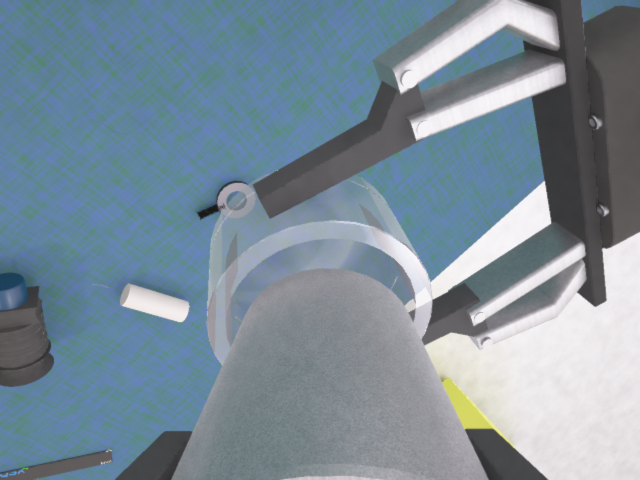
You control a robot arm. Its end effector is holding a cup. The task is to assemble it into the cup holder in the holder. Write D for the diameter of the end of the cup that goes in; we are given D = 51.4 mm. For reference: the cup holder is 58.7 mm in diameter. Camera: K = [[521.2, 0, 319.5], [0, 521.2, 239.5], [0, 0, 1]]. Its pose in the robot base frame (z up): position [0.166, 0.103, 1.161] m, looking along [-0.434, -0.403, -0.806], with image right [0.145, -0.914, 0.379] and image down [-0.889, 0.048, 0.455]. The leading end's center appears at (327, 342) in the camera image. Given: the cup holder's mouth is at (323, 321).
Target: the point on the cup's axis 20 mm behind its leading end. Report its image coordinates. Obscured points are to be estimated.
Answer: (327, 391)

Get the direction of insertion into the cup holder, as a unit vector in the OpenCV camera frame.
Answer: [-0.15, -0.51, 0.85]

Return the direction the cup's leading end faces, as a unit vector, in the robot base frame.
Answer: [0.03, -0.38, -0.92]

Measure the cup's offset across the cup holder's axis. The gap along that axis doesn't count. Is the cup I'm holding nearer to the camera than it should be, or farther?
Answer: It's farther than it should be.

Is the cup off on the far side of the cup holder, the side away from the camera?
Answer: Yes

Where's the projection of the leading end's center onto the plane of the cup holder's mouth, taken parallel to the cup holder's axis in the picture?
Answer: (323, 327)

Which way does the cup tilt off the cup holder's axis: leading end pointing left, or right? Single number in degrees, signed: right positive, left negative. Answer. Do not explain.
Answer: 8

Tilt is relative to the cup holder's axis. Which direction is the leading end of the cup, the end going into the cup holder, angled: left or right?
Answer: right

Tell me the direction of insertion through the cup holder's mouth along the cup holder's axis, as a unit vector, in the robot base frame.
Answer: [0.06, -0.23, -0.97]

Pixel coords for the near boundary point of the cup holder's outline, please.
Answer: (303, 242)

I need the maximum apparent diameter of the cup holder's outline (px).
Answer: 192

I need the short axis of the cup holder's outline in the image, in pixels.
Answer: 148

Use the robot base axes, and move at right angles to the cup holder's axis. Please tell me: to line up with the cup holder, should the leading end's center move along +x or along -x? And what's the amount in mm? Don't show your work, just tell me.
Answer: 3 mm +x

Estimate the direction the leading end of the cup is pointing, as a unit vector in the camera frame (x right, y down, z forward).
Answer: [0.00, -0.46, 0.89]

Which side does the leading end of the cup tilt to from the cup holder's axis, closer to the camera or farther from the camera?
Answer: farther
